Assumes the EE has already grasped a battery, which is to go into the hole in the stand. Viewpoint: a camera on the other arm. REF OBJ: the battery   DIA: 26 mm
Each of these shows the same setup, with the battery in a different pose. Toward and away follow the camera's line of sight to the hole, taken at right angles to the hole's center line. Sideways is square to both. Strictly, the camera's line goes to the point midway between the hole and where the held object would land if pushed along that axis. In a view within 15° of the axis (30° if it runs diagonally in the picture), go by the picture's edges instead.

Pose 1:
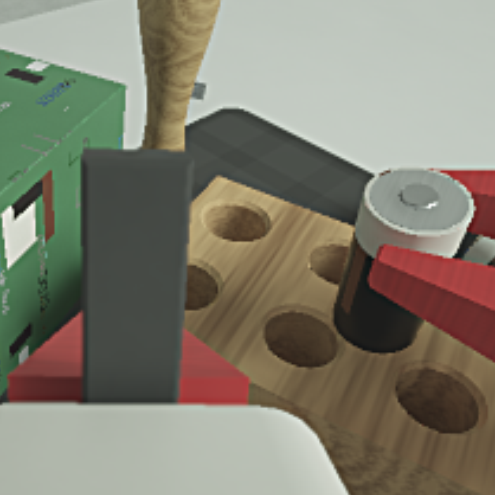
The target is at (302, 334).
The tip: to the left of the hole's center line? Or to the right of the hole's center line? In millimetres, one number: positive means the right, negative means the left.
19.2

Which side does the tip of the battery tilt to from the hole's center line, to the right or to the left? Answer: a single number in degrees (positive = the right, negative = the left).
5

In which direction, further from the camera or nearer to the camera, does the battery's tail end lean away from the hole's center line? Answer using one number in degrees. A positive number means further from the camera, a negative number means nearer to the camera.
-9

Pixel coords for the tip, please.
(375, 320)

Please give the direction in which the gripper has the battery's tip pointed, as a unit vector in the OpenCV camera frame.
[0.09, 0.63, 0.77]

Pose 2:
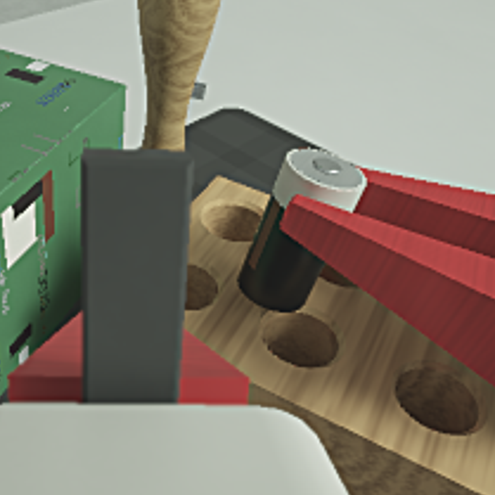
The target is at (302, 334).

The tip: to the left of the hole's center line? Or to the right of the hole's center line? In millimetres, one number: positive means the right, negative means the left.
-15.5

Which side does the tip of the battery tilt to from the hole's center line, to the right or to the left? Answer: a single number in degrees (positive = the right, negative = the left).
-6

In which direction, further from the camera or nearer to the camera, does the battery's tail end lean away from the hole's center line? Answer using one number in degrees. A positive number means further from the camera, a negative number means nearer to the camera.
8

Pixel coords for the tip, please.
(271, 289)

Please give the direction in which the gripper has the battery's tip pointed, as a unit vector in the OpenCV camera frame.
[-0.20, 0.74, 0.64]

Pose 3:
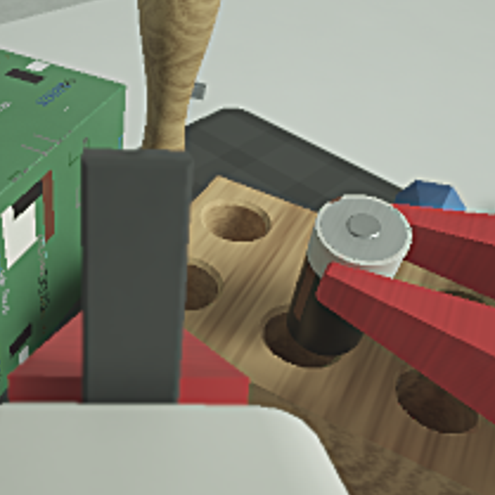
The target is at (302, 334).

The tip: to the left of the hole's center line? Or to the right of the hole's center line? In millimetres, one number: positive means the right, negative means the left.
5.5

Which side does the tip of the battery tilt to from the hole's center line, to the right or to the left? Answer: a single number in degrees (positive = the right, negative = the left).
1

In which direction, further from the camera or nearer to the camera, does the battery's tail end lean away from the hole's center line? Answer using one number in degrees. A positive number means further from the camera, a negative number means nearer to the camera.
-12

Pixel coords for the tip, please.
(324, 324)

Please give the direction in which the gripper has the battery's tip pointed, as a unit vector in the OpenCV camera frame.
[0.05, 0.56, 0.83]

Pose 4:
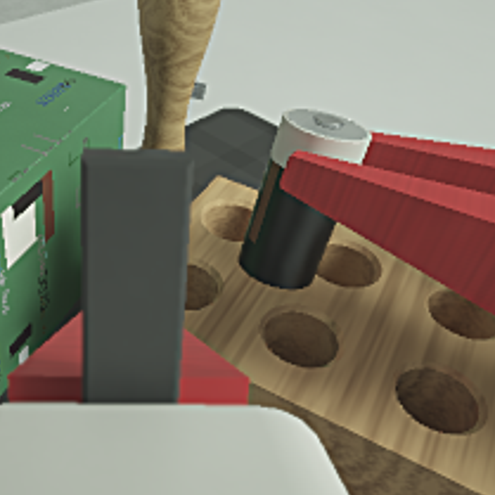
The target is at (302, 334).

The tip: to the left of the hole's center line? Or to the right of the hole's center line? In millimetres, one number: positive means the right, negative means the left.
-15.9

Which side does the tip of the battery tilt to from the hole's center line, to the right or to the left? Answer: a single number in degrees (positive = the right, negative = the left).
-2

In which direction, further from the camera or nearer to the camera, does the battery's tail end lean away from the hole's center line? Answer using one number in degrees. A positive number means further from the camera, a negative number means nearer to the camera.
12

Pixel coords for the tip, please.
(275, 268)

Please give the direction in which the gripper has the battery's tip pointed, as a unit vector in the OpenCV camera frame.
[-0.17, 0.80, 0.57]
